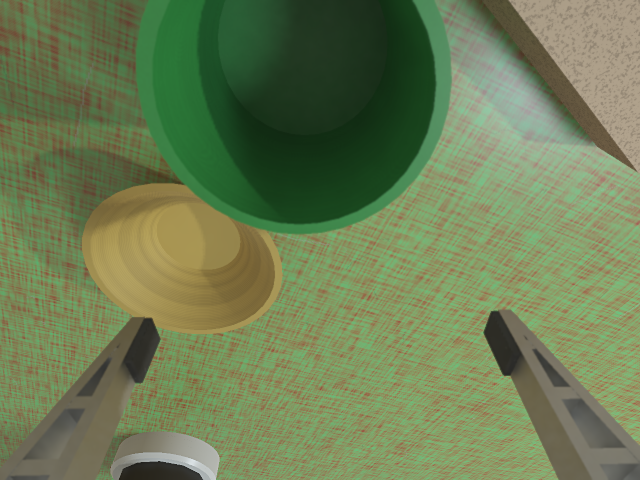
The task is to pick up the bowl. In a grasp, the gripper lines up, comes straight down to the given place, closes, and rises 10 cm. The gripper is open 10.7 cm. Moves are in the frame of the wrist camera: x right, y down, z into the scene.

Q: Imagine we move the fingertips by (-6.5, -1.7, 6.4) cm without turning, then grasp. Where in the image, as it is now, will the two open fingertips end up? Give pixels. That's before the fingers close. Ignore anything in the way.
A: (81, 262) and (297, 258)

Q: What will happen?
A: It's held firmly, and lifts cleanly.

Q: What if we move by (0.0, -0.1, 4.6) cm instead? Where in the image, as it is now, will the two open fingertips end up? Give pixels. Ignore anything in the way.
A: (201, 300) and (440, 295)

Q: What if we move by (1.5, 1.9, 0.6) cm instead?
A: (209, 378) and (523, 372)

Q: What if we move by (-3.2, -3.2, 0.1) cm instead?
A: (59, 229) and (386, 223)

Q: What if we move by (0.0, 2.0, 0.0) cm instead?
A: (157, 389) and (486, 383)

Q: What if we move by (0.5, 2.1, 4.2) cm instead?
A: (210, 352) and (456, 347)

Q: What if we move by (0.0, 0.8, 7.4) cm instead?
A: (218, 310) and (423, 306)

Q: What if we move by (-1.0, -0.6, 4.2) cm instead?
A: (176, 290) and (421, 285)
